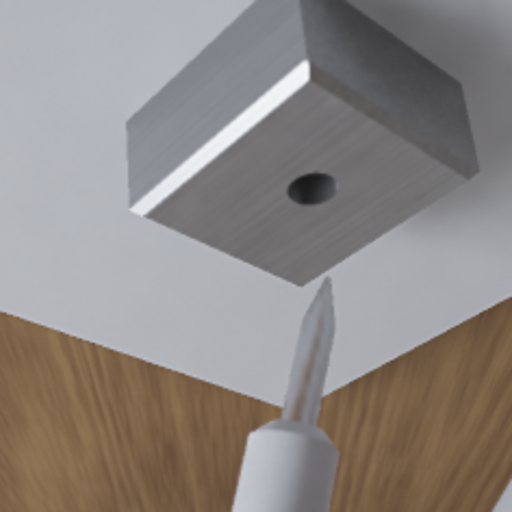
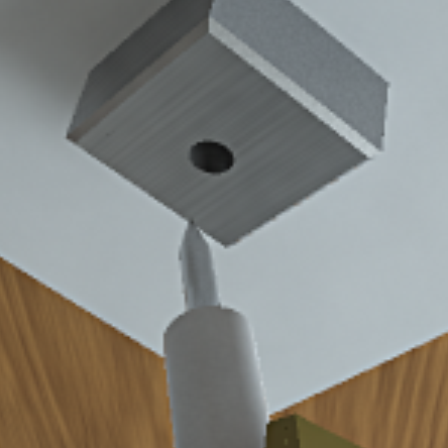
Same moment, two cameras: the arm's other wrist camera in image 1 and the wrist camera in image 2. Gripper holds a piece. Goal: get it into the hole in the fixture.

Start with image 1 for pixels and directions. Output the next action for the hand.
Swing the piece's tail end 17° right and 7° to the near side, pivoting on its tip. Move the piece 0.8 mm to the near side. Then push it straight in.
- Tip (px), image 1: [328, 277]
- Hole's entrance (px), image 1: [312, 189]
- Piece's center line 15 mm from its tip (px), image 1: [304, 391]
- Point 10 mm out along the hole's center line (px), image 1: [321, 255]
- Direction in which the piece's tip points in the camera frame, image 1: [0.21, -0.94, 0.26]
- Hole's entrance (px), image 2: [211, 157]
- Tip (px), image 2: [190, 221]
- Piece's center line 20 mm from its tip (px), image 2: [206, 328]
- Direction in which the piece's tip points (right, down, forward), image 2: [-0.14, -0.67, 0.73]
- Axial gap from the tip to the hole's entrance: 12.8 mm
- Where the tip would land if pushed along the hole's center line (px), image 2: [207, 153]
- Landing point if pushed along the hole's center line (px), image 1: [317, 192]
